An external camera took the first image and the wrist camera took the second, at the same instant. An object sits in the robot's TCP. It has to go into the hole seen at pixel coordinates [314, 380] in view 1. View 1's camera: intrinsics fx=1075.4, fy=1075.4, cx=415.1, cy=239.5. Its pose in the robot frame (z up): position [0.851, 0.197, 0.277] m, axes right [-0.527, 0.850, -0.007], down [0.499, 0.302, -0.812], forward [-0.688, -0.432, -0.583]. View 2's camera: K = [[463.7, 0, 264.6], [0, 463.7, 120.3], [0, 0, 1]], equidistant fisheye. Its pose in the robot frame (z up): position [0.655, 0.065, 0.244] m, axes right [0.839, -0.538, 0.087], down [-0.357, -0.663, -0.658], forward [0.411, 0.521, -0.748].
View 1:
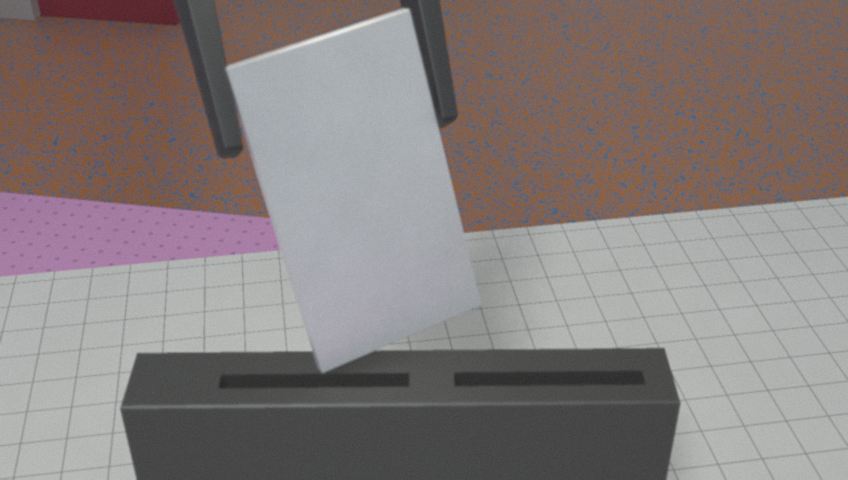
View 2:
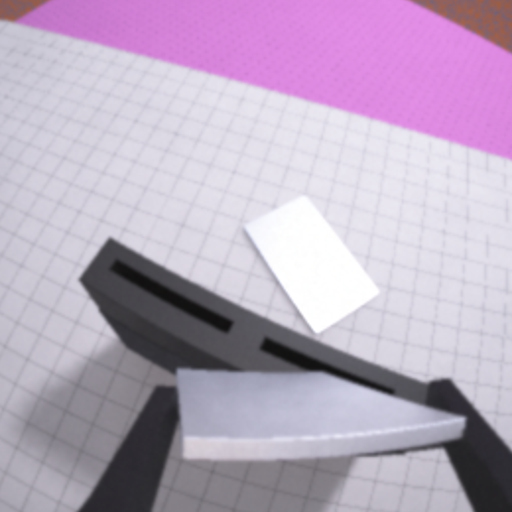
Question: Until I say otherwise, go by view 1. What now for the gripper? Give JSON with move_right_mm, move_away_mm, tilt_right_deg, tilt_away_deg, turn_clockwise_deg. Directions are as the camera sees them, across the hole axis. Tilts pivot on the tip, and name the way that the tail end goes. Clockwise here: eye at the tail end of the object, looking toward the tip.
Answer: {"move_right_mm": -22.4, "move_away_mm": -11.3, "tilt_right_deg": 12, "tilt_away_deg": -14, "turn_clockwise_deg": 25}

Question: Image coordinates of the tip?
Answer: (401, 336)

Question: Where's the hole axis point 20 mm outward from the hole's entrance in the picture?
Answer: (309, 318)

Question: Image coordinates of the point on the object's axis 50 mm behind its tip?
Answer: (350, 155)

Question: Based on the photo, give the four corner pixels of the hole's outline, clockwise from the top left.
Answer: (221, 374), (409, 372), (409, 386), (218, 388)

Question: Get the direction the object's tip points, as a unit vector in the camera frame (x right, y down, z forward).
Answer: [0.24, 0.90, 0.37]

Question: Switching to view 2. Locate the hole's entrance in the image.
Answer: (328, 371)

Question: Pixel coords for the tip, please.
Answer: (250, 377)

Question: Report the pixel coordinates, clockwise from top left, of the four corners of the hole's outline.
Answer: (265, 336), (395, 389), (390, 403), (258, 349)

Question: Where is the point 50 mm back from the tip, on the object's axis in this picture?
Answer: (290, 410)

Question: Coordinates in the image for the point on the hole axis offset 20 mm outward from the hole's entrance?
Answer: (342, 359)

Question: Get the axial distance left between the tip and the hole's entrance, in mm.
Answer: 3 mm

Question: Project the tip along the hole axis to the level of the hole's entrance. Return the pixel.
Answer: (250, 379)

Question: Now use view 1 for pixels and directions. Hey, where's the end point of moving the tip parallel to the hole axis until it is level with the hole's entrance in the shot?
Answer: (401, 345)

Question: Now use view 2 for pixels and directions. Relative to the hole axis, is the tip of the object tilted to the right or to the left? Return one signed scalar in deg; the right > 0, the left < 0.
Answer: -6
